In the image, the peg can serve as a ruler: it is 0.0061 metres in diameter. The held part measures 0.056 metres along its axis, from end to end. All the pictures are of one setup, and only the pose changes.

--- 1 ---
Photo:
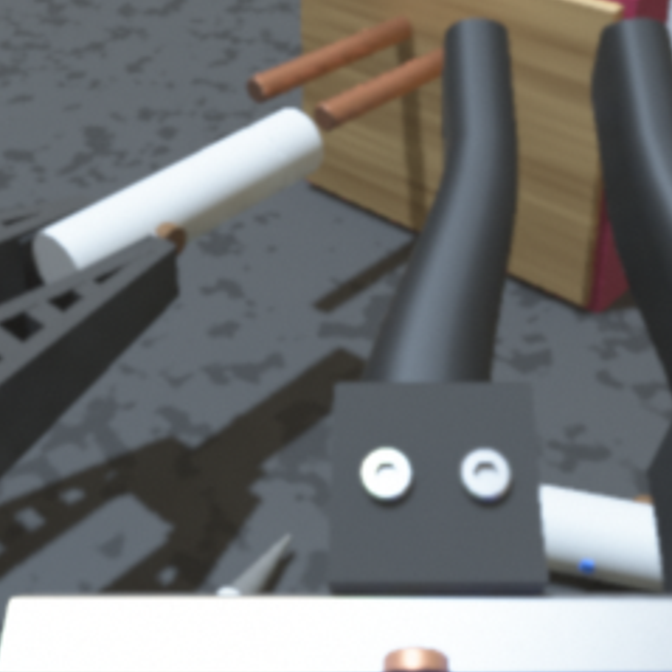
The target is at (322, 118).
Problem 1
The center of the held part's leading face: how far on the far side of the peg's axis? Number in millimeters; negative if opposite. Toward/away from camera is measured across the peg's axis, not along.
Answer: 1.5

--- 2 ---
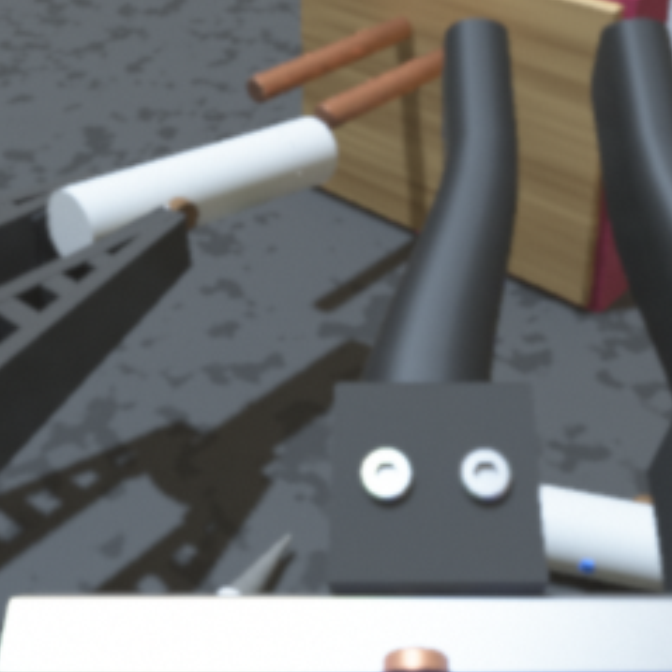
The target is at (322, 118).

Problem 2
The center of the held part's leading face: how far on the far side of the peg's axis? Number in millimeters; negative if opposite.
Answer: 3.6

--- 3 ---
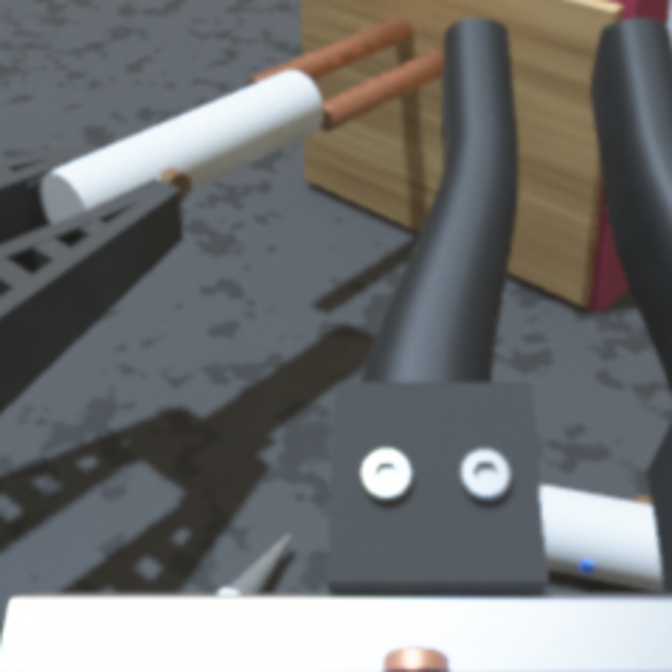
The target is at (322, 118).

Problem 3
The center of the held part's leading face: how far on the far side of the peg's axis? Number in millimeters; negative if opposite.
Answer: 3.5

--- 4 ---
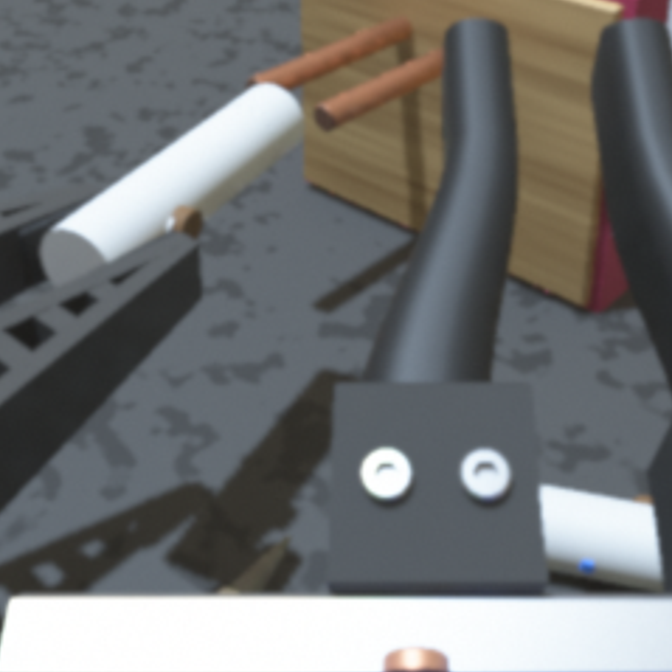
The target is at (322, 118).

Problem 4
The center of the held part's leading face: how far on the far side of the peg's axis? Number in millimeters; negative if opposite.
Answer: -4.0

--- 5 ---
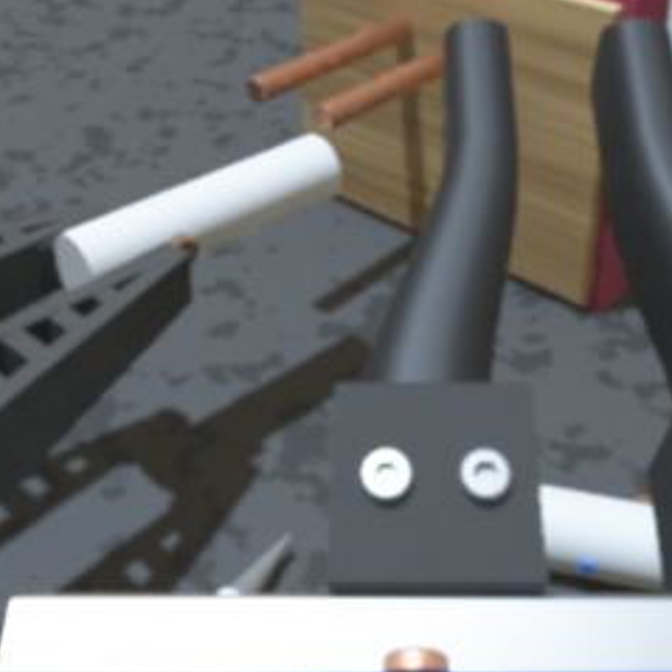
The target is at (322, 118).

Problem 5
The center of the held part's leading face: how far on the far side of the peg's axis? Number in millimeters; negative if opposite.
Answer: 6.6

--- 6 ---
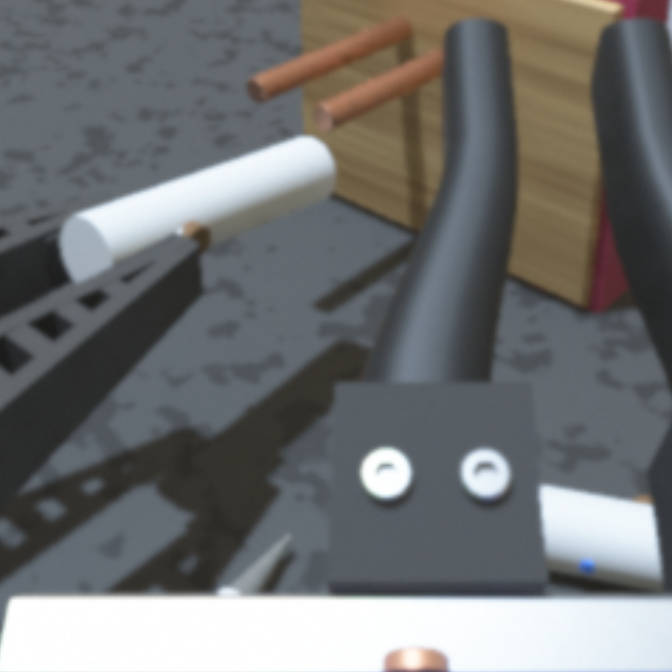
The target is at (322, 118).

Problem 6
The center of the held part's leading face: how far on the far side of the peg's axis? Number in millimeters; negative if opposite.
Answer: 7.1
